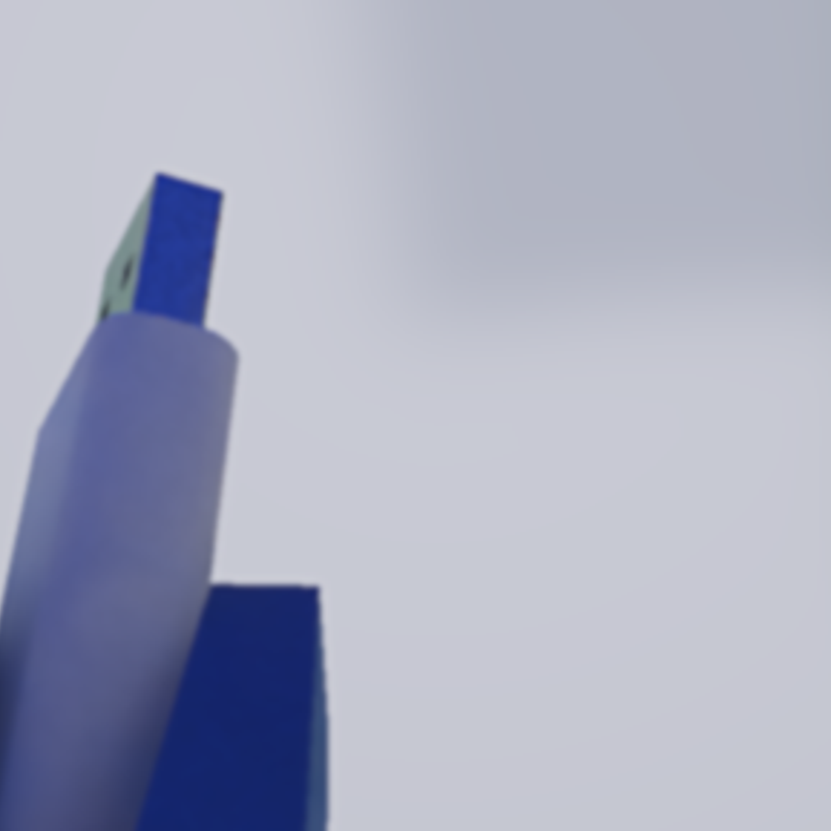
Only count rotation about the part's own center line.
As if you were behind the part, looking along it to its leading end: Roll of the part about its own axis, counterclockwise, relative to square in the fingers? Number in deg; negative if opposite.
-26.2
